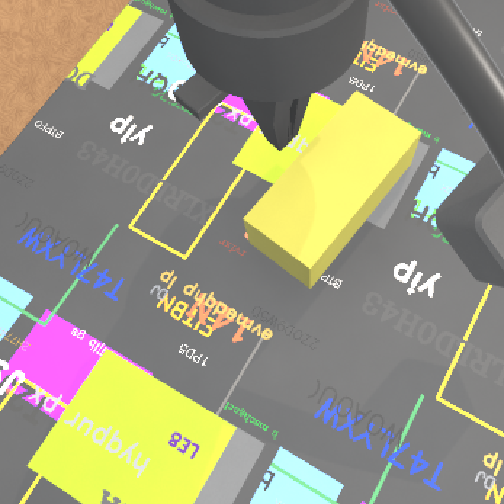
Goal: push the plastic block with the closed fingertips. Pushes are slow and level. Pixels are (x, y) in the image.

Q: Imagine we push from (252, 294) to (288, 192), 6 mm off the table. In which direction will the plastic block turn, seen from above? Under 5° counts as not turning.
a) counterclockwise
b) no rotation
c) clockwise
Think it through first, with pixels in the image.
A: In the image, it goes mostly up.
The center of mass is at (333, 189). Projected to the push's height, it's at (332, 198).
The push's line passes left of the center of mass.
Pushing up, left of the center of mass, turns it clockwise.
Answer: c
